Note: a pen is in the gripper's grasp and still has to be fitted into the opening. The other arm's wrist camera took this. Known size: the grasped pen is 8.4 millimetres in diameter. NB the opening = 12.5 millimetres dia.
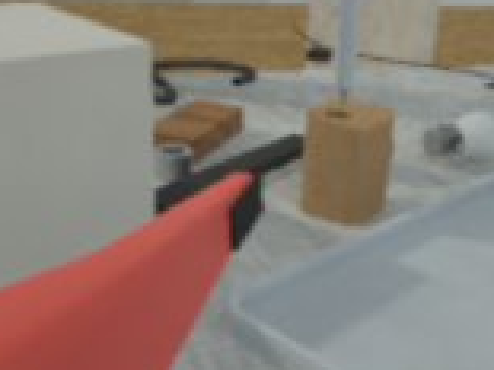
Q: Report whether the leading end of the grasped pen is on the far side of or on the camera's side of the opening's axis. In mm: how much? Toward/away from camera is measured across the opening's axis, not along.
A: Unclear from this view: somewhere between 12.0 mm to the camera's side and 7.0 mm to the far side. A closer look or another angle would help.
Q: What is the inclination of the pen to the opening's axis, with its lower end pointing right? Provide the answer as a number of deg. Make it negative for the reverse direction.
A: 1.7
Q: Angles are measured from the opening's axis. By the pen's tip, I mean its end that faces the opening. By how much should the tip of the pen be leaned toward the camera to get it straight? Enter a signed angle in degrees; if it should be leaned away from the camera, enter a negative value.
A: 31.9°
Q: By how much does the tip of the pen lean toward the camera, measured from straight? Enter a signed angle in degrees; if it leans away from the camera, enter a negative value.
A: -31.9°
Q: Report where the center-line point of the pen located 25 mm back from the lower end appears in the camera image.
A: [345, 64]
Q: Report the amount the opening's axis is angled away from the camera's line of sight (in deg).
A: 72.4
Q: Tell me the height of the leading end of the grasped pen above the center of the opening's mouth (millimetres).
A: 5.6
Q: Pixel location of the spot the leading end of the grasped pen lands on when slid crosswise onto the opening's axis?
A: [339, 102]
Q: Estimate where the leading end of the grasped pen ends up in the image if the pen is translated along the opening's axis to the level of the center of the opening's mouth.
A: [342, 117]
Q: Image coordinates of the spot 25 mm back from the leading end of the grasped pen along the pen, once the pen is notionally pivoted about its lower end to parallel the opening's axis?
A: [348, 47]
